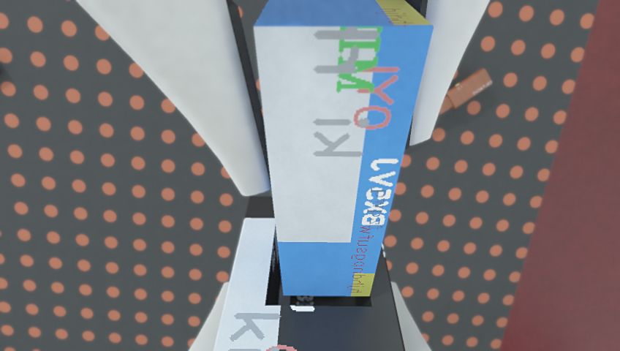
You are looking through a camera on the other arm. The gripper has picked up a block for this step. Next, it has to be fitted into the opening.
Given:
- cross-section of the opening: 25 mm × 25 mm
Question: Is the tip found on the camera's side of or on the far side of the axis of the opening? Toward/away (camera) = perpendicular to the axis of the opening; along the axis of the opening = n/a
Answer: camera's side
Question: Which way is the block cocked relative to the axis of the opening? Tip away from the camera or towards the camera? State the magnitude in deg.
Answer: 0.1° away
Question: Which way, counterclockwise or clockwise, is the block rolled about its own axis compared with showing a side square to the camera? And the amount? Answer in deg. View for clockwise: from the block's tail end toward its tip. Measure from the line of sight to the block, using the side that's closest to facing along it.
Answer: 4.0° counterclockwise
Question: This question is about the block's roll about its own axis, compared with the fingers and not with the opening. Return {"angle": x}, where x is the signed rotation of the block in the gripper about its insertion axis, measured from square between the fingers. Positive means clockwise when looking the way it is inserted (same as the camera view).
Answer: {"angle": 20.9}
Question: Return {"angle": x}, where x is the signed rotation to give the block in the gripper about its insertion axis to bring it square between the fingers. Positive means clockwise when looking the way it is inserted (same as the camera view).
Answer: {"angle": -20.9}
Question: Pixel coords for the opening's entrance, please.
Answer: (317, 260)
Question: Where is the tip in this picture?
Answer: (325, 259)
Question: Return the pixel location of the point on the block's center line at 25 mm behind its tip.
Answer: (328, 187)
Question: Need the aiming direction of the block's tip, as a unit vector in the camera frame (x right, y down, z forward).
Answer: [0.00, 0.77, 0.64]
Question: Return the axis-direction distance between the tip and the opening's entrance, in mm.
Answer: 1.8
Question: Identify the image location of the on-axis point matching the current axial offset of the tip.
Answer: (318, 256)
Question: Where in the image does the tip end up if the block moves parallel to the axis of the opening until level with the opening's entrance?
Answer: (325, 263)
